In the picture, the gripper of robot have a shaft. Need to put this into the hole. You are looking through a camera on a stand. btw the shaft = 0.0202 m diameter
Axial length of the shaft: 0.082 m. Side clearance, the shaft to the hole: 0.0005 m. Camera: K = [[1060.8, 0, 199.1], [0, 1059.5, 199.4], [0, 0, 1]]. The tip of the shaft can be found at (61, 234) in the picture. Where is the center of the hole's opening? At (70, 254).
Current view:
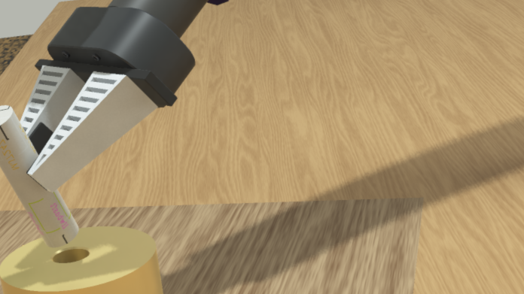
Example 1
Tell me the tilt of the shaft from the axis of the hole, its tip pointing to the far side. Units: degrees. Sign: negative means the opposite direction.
15
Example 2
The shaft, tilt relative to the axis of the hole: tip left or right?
right
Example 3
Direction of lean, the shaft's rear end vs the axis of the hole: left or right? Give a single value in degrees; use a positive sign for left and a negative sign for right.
16
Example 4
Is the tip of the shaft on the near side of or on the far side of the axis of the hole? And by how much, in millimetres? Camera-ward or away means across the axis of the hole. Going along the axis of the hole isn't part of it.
12.9 mm to the near side
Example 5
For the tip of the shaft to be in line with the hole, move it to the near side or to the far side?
far side
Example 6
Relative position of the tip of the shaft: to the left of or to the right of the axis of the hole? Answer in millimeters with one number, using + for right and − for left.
-2.9
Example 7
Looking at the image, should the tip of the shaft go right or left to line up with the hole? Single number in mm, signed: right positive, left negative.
2.9
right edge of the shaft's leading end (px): (78, 227)
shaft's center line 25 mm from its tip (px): (42, 201)
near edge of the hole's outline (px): (72, 261)
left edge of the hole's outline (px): (52, 258)
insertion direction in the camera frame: [0.12, 0.93, 0.34]
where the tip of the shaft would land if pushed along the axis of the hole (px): (67, 264)
